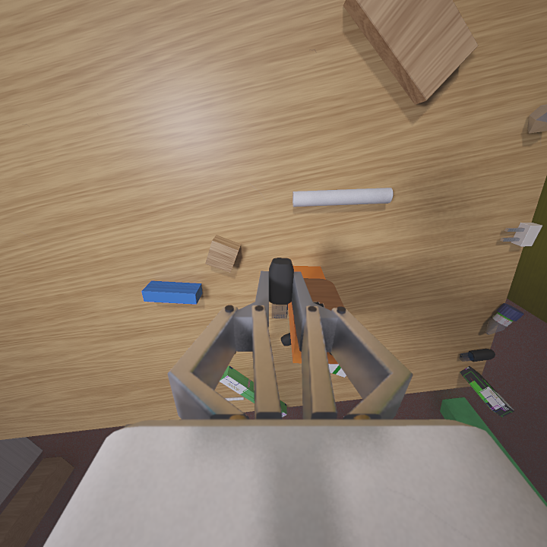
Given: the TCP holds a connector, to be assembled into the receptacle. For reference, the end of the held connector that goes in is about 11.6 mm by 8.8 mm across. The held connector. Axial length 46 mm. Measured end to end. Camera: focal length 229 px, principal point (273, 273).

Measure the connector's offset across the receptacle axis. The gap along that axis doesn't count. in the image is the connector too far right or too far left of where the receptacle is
too far left
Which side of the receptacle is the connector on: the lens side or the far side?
the lens side
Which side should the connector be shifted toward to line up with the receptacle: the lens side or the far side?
the far side
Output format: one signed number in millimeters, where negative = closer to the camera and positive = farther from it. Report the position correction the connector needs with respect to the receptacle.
24
